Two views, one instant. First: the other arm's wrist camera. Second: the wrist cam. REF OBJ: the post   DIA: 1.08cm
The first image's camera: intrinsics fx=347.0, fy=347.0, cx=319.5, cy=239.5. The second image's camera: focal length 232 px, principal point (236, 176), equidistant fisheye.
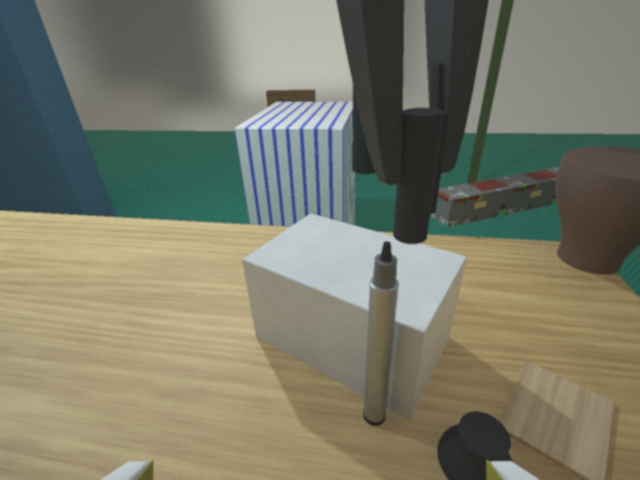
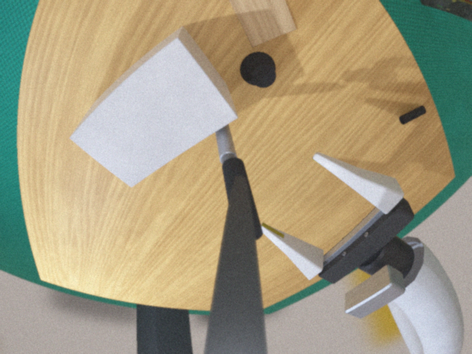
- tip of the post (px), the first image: (387, 243)
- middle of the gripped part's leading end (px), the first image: (409, 236)
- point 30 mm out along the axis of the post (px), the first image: (392, 175)
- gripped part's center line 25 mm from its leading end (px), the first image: (415, 181)
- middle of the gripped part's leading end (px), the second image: (232, 165)
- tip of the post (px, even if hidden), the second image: (232, 178)
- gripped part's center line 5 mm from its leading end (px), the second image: (234, 171)
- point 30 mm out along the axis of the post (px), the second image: (240, 214)
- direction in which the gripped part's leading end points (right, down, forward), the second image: [-0.16, -0.70, 0.70]
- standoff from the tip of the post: 0.3 mm
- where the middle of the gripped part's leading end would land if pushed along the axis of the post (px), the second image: (232, 165)
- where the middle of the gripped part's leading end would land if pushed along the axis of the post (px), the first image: (409, 236)
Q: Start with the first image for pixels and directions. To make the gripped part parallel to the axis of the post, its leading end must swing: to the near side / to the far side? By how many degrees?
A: near side, 1 degree
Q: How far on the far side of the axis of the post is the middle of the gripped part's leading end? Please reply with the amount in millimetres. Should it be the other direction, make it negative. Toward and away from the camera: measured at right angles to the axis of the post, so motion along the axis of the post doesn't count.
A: 7.1
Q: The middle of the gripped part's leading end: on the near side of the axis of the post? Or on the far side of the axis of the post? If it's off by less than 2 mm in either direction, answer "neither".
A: far side
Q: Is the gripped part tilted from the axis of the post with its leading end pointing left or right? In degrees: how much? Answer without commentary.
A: right, 1 degree
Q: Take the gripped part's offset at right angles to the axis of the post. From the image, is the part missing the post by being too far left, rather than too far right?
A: No
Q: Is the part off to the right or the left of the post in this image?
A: The right
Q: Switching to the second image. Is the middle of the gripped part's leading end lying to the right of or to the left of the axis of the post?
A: right
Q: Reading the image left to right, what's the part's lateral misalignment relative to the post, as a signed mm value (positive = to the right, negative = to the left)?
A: +1.9 mm
